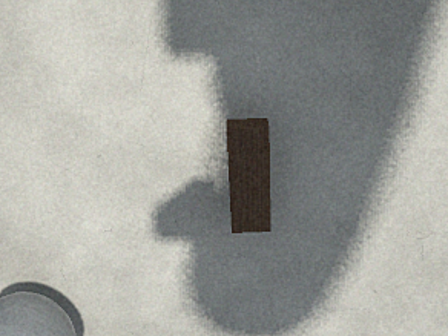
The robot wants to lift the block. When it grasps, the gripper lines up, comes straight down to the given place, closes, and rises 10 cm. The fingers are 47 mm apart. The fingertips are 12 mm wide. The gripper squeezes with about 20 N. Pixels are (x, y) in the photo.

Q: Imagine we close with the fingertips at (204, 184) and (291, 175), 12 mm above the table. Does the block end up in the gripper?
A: Yes
